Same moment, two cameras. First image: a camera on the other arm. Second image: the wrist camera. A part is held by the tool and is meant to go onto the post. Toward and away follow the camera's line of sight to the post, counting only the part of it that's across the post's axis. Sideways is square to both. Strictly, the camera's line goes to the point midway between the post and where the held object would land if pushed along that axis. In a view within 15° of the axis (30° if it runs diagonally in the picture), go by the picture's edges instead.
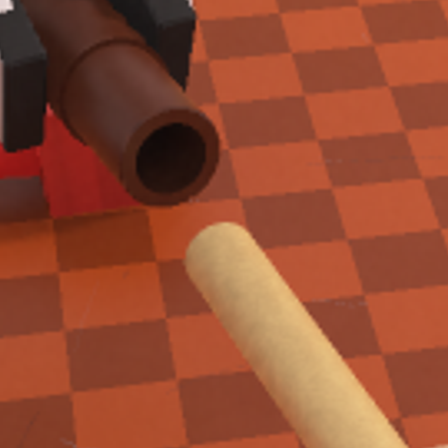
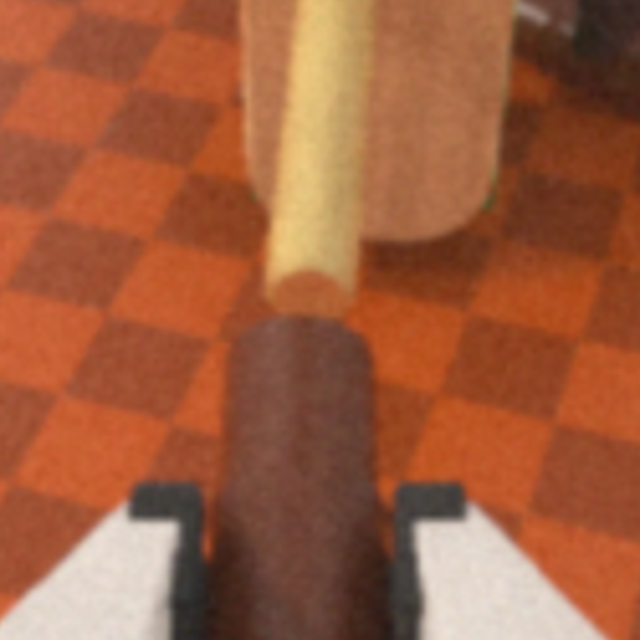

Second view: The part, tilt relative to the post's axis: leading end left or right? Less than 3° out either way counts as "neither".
Left
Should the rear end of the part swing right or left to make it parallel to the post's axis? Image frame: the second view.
Left
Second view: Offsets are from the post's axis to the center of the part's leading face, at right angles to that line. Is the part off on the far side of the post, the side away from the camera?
No
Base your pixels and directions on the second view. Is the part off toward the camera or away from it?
toward
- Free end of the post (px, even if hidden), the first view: (217, 252)
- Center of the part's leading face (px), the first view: (171, 159)
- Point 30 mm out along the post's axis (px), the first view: (133, 134)
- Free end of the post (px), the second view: (309, 295)
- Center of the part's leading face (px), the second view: (299, 366)
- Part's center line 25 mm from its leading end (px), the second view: (298, 595)
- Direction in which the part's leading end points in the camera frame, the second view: [0.00, -0.81, 0.59]
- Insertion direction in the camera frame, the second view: [0.06, -0.81, 0.59]
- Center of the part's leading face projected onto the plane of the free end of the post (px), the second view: (309, 257)
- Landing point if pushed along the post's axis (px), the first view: (212, 216)
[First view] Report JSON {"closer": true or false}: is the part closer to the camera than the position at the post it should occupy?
{"closer": true}
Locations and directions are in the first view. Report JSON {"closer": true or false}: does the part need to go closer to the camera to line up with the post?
{"closer": false}
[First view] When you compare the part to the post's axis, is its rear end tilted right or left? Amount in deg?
Left, 3°
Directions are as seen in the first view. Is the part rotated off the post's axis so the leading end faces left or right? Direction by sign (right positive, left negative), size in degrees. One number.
+3
